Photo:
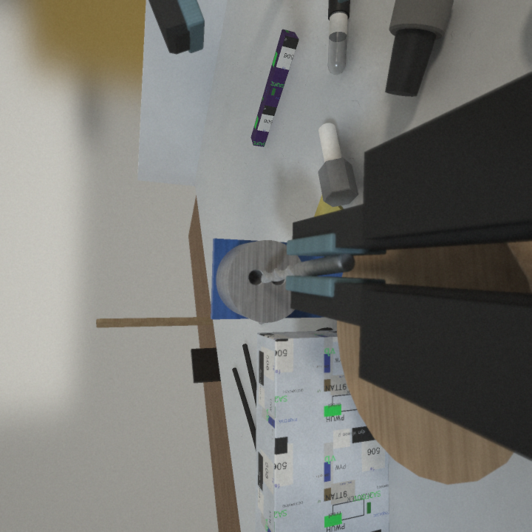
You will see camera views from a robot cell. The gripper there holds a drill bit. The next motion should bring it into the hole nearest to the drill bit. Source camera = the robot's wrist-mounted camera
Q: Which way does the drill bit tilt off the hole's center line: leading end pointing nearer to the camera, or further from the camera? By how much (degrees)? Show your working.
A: If it were straight, the drill bit would be seen about 20° from end-on
It's seen about 20° from end-on
Its back end leans 20 - 20 = 0°
Final answer: 0 degrees
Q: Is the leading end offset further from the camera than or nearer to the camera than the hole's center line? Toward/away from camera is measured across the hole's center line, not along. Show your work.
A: Leading end at (264, 277), hole at (256, 277)
Gap along the axis ≈ 7.2 mm
Pushed straight in, it lands at (259, 276)
Its miss has a component of 3.3 px further from the camera
Scale that way ≈ 1.81 px/mm
Offset = 3.3 / 1.81 = 1.8 mm
Final answer: further
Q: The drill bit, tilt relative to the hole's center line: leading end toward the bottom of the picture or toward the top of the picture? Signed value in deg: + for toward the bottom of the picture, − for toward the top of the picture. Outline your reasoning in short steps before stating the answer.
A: Leading end at (264, 277)
50 mm back along its center line: (307, 269)
If it were straight, that would be at (308, 280)
The difference has a component of 11.2 px toward the top of the picture
At about 2.61 px/mm, that's 11.2 / 2.61 = 4.3 mm
Its back end leans asin(4.3 / 50) = 5° that way, so its leading end points toward the bottom of the picture
Final answer: 5
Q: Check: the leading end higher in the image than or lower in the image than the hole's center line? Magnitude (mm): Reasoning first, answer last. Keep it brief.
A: Leading end at (264, 277), hole at (256, 277)
Gap along the axis ≈ 7.2 mm
Pushed straight in, it lands at (259, 276)
Its miss has a component of 1.1 px toward the top of the picture
Scale that way ≈ 1.91 px/mm
Offset = 1.1 / 1.91 = 0.6 mm
Final answer: higher, 0.6 mm
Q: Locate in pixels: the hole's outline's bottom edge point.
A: (255, 285)
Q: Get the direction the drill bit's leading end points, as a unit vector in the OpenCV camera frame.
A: [-0.33, 0.09, 0.94]
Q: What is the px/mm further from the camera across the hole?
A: 1.8
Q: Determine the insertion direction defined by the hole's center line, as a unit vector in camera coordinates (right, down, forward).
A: [-0.34, 0.00, 0.94]
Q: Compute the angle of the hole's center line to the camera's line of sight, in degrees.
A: 18 degrees
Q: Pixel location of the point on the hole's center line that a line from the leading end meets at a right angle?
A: (260, 277)
